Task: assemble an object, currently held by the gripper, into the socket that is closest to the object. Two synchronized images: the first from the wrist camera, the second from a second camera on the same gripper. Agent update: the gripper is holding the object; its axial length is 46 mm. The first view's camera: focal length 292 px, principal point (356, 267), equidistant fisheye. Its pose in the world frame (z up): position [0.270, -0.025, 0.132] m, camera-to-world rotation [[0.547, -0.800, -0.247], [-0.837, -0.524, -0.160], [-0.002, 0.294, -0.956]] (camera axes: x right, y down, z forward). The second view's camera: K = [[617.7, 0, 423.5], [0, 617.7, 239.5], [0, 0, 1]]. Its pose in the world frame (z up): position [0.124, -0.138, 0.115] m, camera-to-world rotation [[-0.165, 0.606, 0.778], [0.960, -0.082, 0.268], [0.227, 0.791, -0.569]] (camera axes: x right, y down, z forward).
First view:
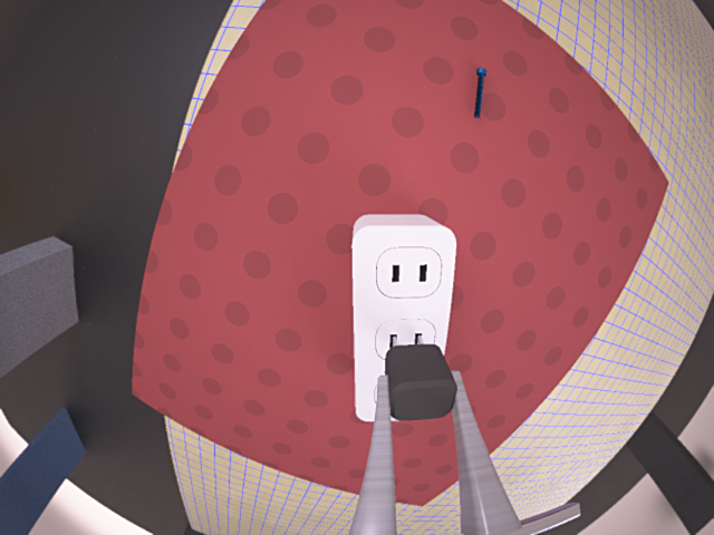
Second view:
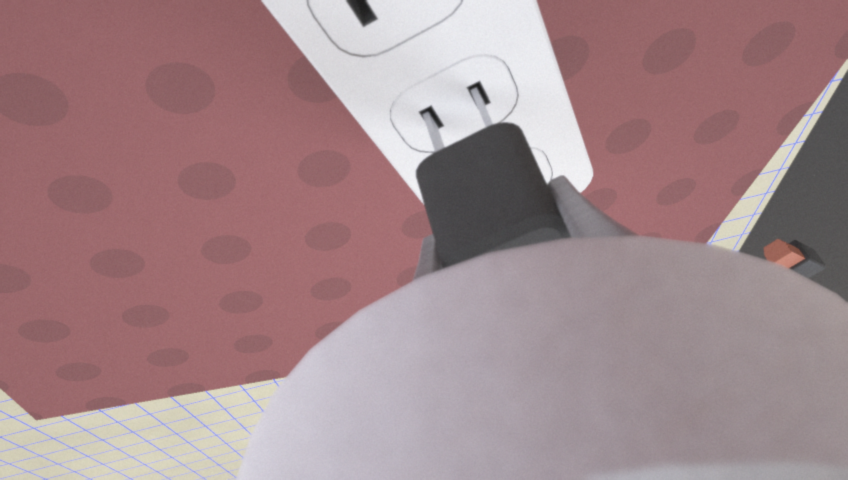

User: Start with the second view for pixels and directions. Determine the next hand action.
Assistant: It's lined up and straight, so guide it straight in.
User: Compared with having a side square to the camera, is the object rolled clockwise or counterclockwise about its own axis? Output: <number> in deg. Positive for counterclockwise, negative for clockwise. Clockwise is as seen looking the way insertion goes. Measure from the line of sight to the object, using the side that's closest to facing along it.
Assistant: 6.6
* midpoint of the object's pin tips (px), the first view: (406, 341)
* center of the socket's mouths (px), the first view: (405, 340)
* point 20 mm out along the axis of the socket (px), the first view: (412, 364)
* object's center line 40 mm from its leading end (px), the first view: (421, 393)
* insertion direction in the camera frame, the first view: [0.00, -0.29, 0.96]
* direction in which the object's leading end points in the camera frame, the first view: [0.00, -0.29, 0.96]
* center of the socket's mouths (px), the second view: (455, 107)
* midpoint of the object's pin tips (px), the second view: (453, 108)
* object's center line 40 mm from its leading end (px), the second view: (503, 239)
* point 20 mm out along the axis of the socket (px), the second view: (478, 167)
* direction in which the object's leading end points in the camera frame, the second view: [-0.23, -0.79, 0.57]
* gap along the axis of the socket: 0.1 mm
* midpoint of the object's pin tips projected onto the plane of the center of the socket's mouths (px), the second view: (453, 108)
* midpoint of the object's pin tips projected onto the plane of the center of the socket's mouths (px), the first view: (406, 340)
